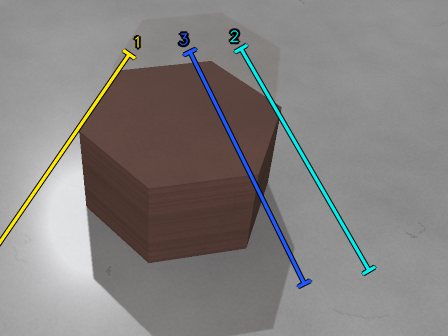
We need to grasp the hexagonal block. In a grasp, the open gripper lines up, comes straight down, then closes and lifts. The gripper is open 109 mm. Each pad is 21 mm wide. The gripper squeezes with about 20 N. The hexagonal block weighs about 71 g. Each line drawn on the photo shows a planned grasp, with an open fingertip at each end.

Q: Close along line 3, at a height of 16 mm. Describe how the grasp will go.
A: It's held firmly, and lifts cleanly.
